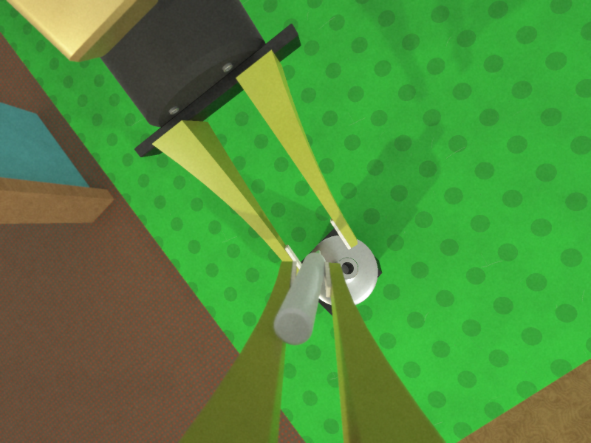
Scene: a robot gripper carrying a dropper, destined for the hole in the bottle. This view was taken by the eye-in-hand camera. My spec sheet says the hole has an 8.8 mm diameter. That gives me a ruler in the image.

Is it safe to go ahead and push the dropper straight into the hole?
Not yet. Tilt the dropper's tail end 8 deg to the right and 19 deg toward the top of the picture, pivoting on its tip. Move the dropper 22.5 mm to the right and 7.3 mm toward the bottom of the picture. Then guide it straight in.
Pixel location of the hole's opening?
(347, 268)
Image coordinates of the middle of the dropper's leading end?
(318, 251)
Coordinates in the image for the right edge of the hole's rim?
(353, 268)
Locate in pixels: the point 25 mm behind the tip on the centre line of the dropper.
(314, 262)
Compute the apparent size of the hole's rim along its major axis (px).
13
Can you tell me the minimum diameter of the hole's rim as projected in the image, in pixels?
12
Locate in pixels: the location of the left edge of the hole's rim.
(341, 268)
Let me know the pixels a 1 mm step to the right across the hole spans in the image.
1.4
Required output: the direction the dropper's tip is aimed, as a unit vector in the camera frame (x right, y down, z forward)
[0.15, -0.13, 0.98]
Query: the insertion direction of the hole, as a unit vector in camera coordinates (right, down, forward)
[0.02, 0.21, 0.98]
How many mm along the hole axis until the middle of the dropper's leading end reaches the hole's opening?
Can't tell exactly from nearly end-on: about 24 to 48 mm. A look from the side would help.
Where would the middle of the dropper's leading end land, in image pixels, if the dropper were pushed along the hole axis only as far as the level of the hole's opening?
(315, 258)
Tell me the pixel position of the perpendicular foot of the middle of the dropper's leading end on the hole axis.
(357, 264)
